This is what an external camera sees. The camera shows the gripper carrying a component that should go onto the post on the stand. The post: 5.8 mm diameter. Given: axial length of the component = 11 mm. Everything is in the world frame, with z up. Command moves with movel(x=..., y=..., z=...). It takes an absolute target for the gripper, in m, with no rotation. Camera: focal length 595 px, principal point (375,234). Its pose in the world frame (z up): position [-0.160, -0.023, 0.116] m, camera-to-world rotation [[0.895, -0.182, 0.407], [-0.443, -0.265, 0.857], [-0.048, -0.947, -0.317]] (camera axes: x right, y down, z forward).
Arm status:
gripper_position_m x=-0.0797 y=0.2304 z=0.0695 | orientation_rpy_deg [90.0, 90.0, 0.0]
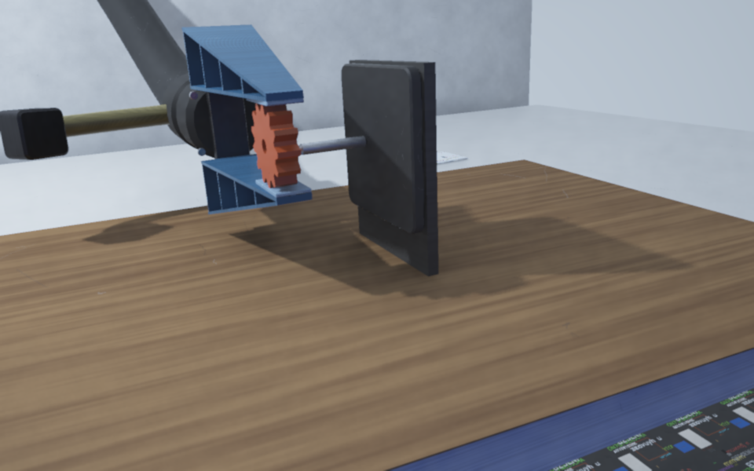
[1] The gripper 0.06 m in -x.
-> movel(x=-0.1397, y=0.2304, z=0.0695)
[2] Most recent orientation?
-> [90.0, 90.0, 0.0]
